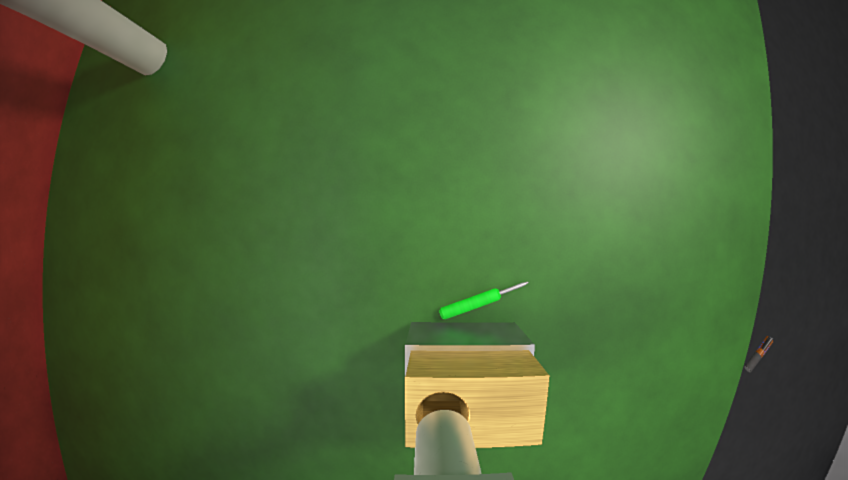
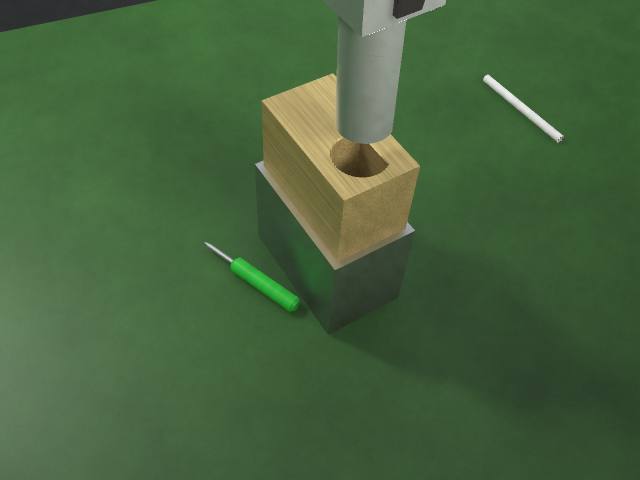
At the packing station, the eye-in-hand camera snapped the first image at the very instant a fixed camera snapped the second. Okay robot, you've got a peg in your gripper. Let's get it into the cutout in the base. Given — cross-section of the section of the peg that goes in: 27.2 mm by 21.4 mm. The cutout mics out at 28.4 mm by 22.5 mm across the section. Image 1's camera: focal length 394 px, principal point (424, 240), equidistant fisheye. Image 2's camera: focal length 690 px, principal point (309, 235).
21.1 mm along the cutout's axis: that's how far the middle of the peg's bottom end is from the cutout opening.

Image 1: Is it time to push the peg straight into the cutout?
Yes. It's lined up and straight, so slide it straight in.
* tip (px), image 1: (443, 434)
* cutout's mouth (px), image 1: (442, 415)
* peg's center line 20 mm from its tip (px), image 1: (445, 454)
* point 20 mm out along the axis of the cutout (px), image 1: (443, 433)
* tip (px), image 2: (364, 122)
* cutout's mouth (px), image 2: (360, 154)
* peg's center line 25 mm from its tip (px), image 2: (367, 79)
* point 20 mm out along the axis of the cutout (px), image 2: (364, 124)
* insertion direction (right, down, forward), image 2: [-0.03, 0.60, 0.80]
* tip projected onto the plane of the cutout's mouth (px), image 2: (360, 154)
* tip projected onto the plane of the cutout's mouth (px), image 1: (442, 415)
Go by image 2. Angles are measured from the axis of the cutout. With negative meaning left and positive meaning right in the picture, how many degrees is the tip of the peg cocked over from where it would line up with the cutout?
1.9°
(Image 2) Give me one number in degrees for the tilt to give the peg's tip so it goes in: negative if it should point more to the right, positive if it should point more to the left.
+1.9°
